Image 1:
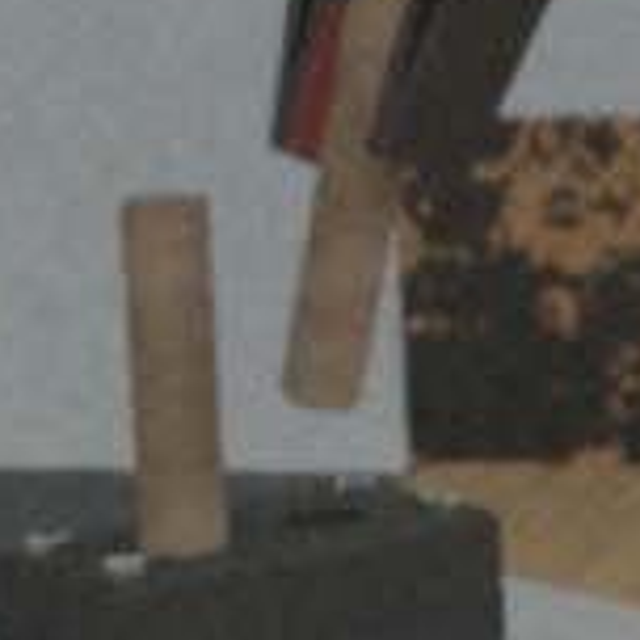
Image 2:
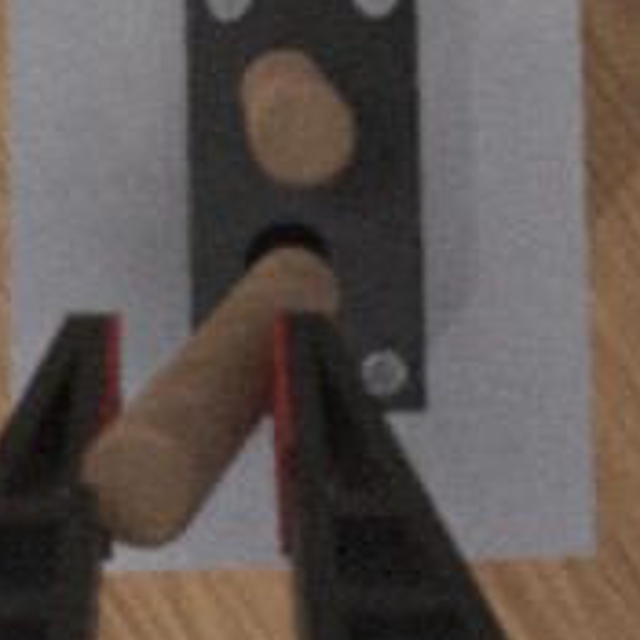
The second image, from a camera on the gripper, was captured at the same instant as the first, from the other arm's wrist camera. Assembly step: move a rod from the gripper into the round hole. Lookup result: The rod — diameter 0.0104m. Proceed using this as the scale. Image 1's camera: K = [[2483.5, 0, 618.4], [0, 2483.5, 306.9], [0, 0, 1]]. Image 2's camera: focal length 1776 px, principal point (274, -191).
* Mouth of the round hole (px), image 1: (325, 517)
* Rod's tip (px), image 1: (319, 397)
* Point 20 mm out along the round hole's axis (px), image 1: (317, 361)
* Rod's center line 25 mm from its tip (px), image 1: (354, 208)
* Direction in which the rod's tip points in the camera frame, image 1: [-0.21, 0.94, 0.27]
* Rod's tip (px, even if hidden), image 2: (294, 291)
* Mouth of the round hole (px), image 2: (288, 265)
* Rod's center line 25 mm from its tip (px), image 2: (239, 361)
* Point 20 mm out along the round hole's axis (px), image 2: (296, 299)
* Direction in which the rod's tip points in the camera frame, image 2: [0.24, -0.02, 0.97]
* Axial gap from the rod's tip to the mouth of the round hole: 15 mm
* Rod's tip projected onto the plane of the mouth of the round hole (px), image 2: (288, 266)
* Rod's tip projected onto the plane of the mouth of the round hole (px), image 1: (325, 517)
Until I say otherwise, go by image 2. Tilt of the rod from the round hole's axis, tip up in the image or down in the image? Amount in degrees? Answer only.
5° up
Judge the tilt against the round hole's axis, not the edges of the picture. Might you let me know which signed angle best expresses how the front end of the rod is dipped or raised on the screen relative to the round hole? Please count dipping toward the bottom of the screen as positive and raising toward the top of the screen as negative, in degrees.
-5°
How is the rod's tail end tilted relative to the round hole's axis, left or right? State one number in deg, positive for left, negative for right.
16
